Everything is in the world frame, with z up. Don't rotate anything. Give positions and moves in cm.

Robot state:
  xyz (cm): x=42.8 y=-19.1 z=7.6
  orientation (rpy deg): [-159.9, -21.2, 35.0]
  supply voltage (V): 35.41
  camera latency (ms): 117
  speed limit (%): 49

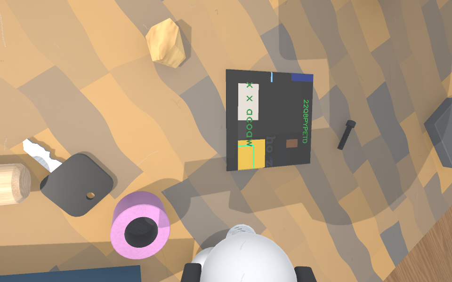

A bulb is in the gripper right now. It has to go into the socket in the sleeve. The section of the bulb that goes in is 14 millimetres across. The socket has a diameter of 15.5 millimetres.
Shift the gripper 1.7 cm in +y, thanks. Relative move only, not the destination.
x=0.0 y=1.7 z=0.0

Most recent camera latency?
117 ms

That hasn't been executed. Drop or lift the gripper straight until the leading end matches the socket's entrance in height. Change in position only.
x=0.0 y=0.0 z=-2.7
